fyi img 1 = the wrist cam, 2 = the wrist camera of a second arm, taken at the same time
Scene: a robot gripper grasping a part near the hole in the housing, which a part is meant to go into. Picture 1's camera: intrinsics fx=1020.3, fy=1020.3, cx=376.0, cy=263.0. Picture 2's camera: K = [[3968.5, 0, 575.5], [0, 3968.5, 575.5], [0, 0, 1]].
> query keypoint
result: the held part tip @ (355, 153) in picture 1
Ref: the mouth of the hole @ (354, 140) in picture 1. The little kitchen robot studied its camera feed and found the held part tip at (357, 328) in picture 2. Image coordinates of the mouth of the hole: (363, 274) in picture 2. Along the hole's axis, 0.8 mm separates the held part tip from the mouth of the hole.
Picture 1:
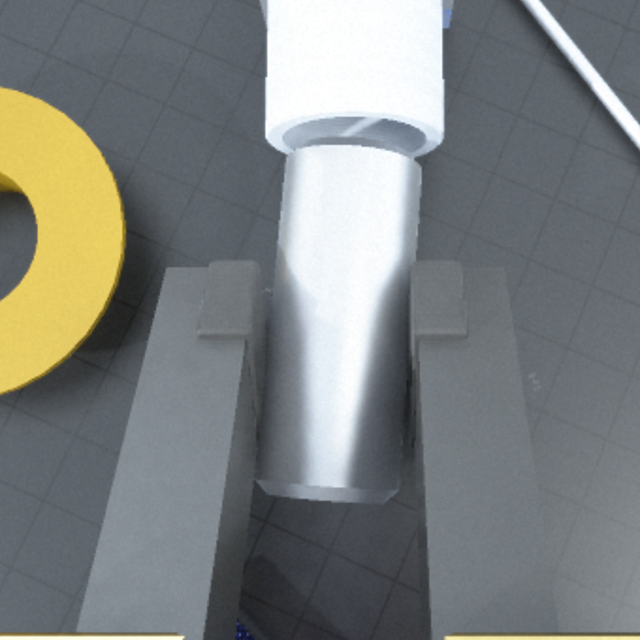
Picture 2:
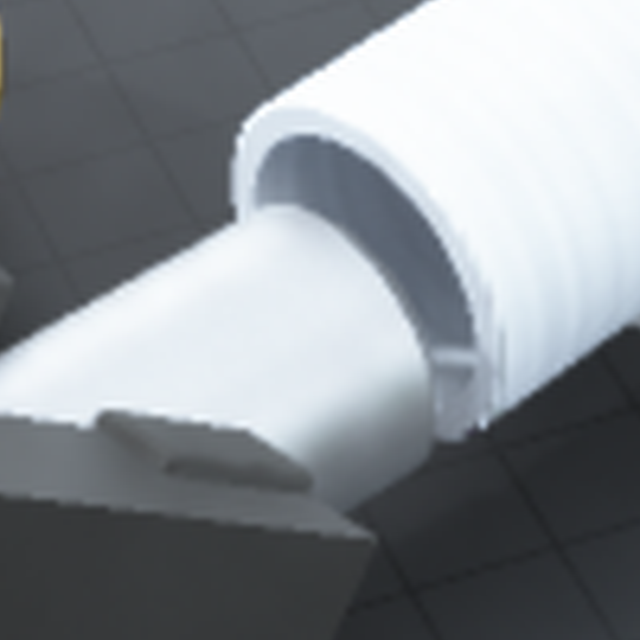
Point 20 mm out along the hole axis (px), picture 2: (155, 413)
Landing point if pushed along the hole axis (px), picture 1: (355, 148)
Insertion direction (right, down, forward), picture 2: [0.68, -0.51, 0.52]
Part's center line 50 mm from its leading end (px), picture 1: (327, 474)
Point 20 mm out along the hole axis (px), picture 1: (354, 267)
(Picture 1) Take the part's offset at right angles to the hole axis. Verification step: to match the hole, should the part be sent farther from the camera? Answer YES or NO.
NO
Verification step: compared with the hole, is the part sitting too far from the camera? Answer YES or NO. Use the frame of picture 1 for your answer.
YES
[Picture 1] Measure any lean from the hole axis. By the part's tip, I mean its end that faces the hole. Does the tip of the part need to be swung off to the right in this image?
No.
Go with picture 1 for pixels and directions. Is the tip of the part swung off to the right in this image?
Yes.
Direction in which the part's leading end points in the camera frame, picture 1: [0.08, -0.98, 0.19]
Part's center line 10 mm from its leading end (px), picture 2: (249, 391)
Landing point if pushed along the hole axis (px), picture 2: (365, 322)
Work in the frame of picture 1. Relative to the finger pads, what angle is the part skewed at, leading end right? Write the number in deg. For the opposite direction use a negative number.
4
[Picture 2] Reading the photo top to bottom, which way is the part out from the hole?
Toward the bottom
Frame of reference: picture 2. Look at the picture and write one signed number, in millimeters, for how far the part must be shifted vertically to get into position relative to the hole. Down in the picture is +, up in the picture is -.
-2.9 mm
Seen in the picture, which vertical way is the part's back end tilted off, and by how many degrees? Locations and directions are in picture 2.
Up, 3°
